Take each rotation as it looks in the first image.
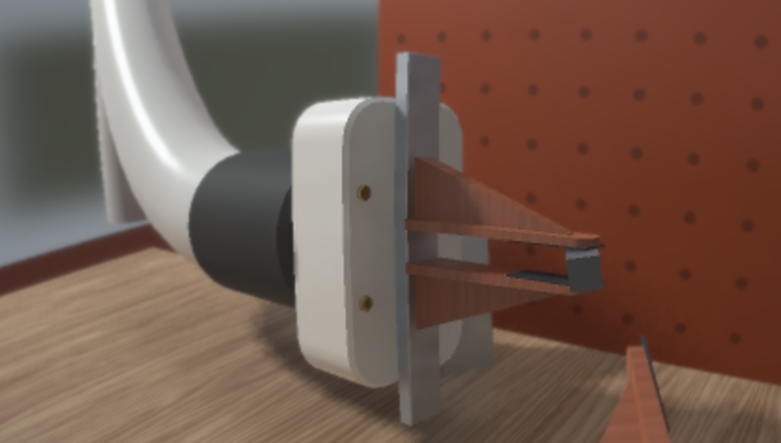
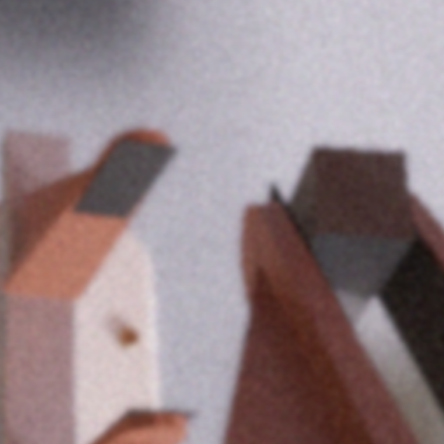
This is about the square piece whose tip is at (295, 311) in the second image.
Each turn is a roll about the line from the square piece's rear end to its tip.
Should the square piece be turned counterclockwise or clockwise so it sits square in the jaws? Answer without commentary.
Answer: Clockwise
